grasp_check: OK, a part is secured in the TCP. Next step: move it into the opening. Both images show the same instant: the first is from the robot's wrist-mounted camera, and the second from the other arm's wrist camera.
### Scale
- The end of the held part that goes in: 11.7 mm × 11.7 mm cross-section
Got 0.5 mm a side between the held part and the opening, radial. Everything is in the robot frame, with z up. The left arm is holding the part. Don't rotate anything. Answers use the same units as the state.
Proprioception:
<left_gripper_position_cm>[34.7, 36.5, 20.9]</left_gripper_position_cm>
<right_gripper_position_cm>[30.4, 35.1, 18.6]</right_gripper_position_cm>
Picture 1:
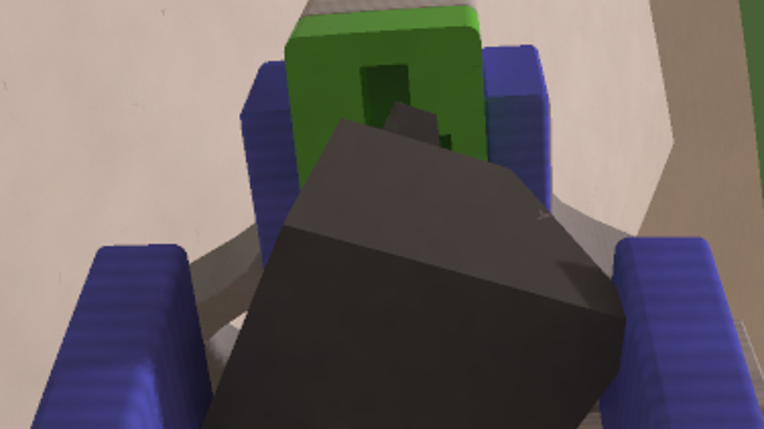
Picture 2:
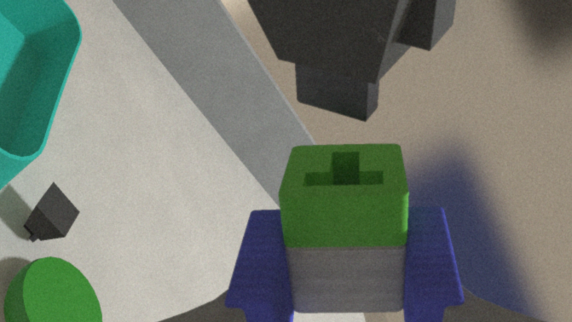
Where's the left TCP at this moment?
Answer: [34.7, 36.5, 20.9]
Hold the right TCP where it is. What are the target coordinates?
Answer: [30.4, 35.1, 18.6]
